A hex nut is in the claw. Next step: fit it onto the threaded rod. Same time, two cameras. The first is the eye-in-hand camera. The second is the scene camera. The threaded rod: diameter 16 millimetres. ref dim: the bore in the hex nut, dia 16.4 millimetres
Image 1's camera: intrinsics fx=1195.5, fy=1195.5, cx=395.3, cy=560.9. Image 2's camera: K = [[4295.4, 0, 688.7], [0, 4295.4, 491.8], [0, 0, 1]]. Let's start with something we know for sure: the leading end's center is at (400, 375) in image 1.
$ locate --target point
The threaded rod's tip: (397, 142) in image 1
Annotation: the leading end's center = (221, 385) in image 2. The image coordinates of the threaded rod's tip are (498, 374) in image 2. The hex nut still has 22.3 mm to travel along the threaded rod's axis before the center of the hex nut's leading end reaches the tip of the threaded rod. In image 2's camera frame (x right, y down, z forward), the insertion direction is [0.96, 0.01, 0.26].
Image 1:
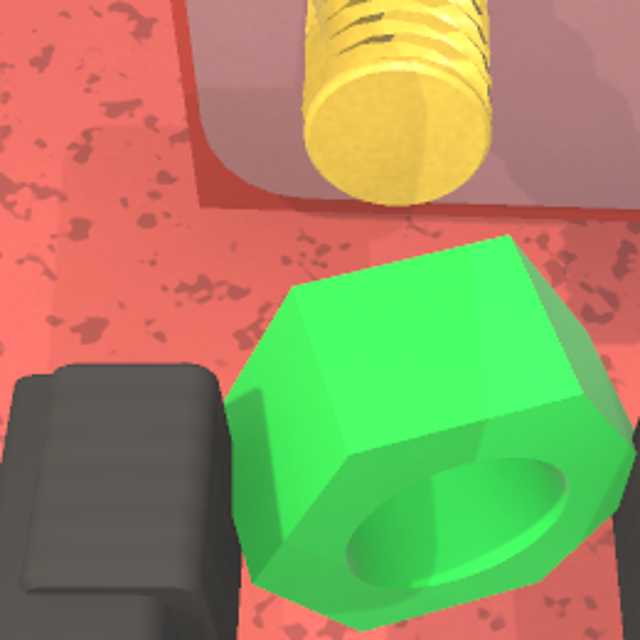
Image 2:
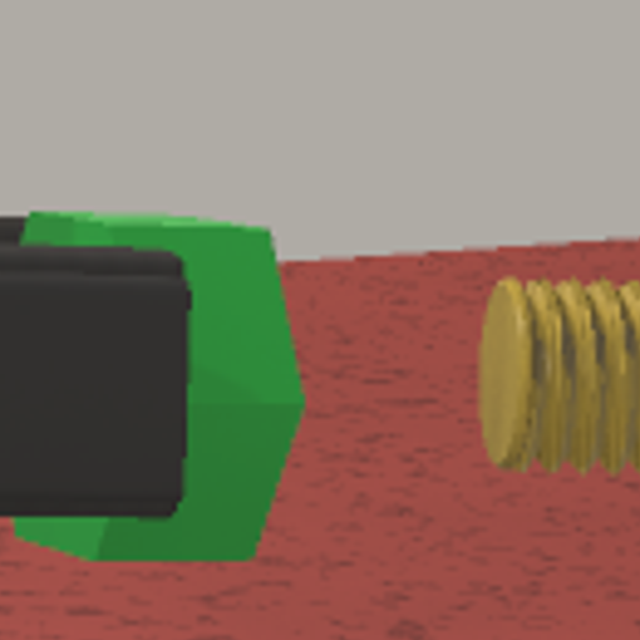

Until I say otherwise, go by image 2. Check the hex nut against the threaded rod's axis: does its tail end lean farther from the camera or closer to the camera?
Closer

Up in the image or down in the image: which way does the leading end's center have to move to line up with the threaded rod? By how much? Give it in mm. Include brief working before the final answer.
Leading end at (221, 385), threaded rod at (498, 374)
Gap along the axis ≈ 22.3 mm
Pushed straight on, it lands at (498, 391)
Its miss has a component of 16.9 px down in the image
Scale that way ≈ 12.53 px/mm
Offset = 16.9 / 12.53 = 1.3 mm
=> Up, 1.3 mm
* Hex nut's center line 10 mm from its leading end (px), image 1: (442, 485)
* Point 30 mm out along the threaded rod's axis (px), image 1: (397, 454)
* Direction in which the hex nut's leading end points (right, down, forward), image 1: [-0.30, -0.85, 0.44]
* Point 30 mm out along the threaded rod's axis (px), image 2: (123, 366)
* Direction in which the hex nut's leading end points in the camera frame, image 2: [0.84, -0.01, 0.54]
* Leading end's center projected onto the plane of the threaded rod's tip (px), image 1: (400, 154)

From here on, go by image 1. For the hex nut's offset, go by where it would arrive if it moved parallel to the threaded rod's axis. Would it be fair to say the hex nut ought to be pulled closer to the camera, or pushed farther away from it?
pulled

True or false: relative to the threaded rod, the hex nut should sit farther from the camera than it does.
False
